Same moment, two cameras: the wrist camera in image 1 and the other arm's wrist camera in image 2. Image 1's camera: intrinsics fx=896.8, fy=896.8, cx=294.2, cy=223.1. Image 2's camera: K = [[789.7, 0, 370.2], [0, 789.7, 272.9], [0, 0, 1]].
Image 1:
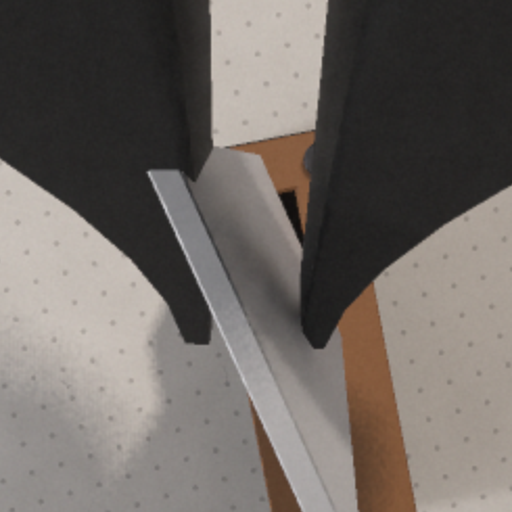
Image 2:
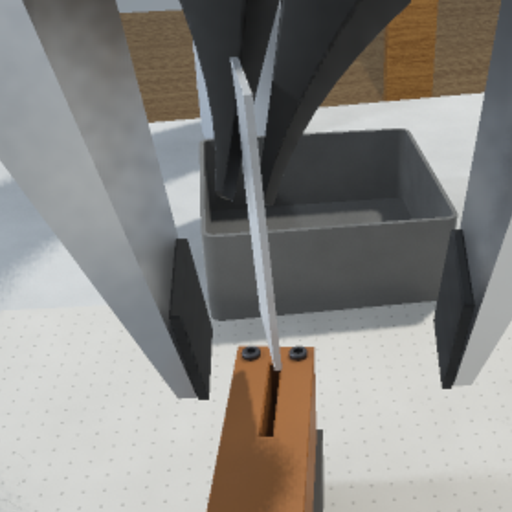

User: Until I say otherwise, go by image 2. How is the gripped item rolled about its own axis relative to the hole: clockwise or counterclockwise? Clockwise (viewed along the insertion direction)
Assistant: Counterclockwise
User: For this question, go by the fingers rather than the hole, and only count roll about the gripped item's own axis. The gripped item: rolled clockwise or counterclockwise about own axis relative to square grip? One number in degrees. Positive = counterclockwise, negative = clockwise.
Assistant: 27
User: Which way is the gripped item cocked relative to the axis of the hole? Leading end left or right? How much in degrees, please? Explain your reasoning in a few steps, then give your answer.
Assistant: Leading end at [270, 339]
50 mm back along its center line: [255, 205]
If it were straight, that would be at [262, 205]
The difference has a component of 7.0 px left
At about 3.41 px/mm, that's 7.0 / 3.41 = 2.1 mm
Its rear end leans asin(2.1 / 50) = 2° that way, so its leading end points right
=> Right, 2°
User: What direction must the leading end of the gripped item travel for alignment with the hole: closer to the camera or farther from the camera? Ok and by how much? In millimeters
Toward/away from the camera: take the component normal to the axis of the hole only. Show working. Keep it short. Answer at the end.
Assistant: Leading end at [270, 339], hole at [271, 397]
Gap along the axis ≈ 18.1 mm
Pushed straight in, it lands at [273, 381]
Its miss has a component of 16.0 px farther from the camera
Scale that way ≈ 1.96 px/mm
Offset = 16.0 / 1.96 = 8.2 mm
=> Closer, 8.2 mm
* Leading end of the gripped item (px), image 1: [294, 248]
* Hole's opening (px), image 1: [302, 282]
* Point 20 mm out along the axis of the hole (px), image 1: [304, 296]
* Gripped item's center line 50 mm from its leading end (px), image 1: [279, 286]
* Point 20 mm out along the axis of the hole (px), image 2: [268, 350]
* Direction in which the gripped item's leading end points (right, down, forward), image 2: [0.02, 0.84, 0.55]
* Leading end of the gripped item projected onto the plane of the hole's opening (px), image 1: [294, 240]
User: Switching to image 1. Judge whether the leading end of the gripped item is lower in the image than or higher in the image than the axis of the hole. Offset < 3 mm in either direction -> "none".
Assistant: Higher
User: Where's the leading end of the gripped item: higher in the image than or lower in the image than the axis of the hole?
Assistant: Higher
